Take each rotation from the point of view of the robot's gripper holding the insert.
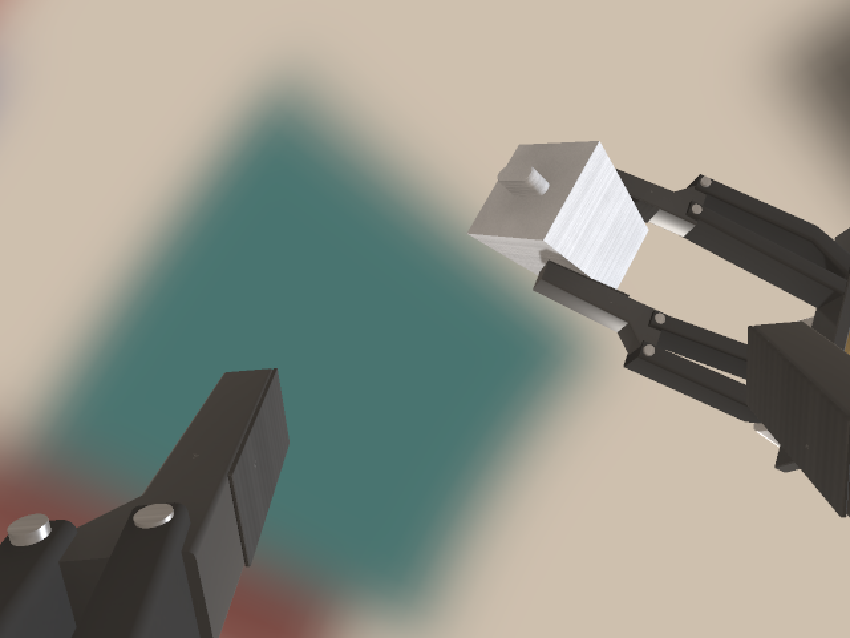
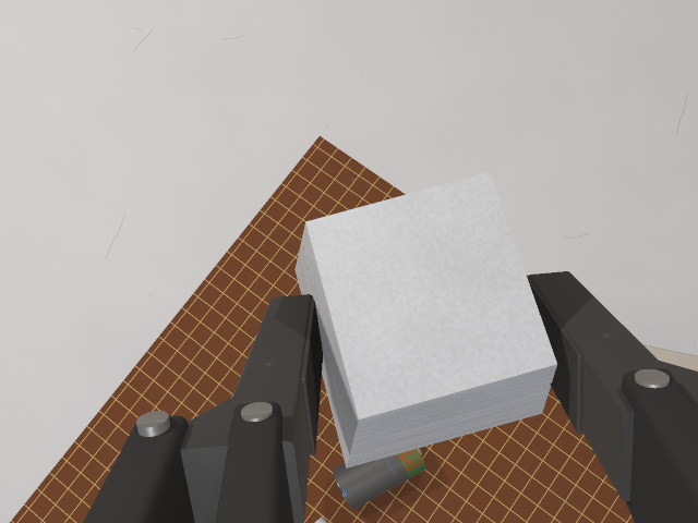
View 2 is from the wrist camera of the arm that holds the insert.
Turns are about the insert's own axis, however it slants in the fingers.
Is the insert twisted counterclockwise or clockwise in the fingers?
Counterclockwise
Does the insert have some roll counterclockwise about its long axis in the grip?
Yes
